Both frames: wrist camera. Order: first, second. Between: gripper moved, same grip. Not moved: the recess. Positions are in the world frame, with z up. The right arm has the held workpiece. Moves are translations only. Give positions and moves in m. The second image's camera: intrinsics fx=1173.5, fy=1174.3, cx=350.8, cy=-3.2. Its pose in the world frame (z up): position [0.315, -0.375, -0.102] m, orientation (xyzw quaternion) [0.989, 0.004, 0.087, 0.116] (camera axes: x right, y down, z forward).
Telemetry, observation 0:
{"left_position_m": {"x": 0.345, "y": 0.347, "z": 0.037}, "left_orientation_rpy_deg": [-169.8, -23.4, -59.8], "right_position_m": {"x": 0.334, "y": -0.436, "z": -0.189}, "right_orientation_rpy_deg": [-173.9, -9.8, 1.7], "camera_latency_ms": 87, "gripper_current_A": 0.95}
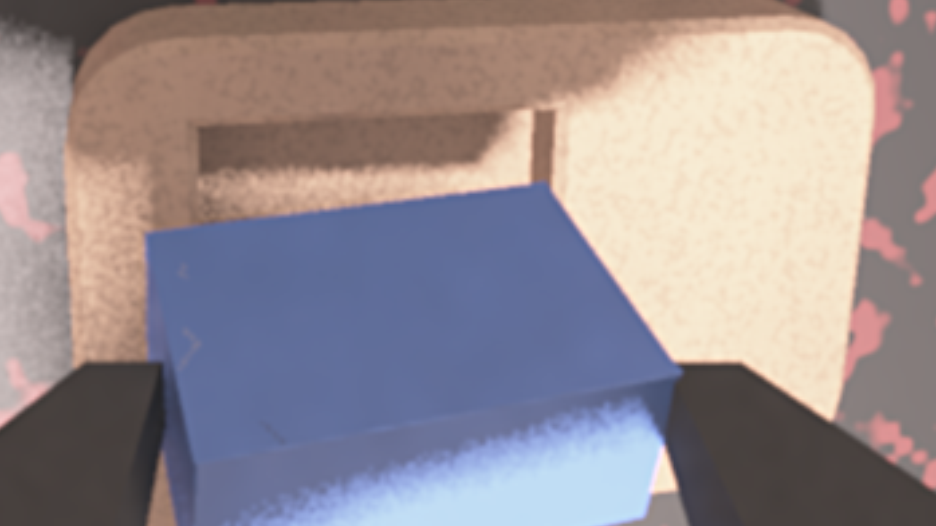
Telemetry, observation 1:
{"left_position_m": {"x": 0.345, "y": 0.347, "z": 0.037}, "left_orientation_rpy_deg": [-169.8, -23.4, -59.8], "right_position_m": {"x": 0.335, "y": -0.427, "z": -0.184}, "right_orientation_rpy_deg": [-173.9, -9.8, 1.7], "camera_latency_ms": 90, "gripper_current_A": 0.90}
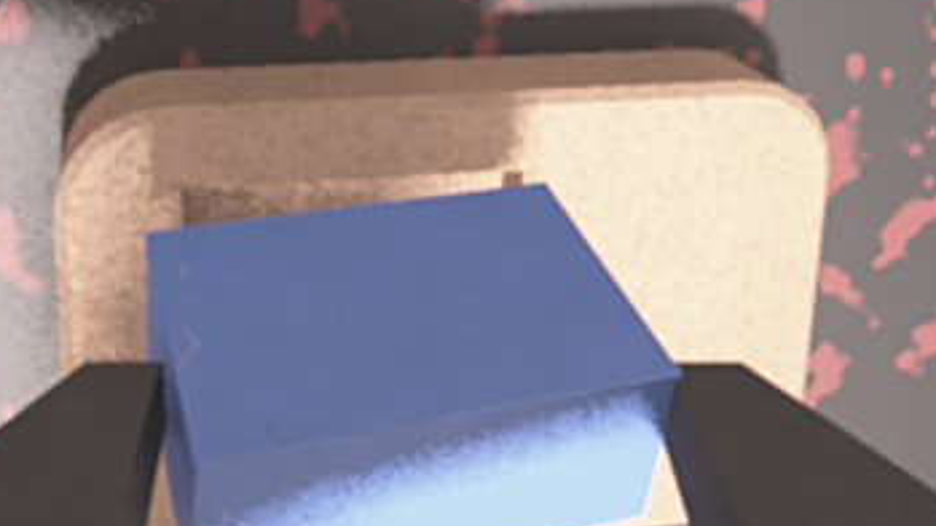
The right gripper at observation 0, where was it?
{"x": 0.334, "y": -0.436, "z": -0.189}
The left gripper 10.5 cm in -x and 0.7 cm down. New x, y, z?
{"x": 0.240, "y": 0.347, "z": 0.030}
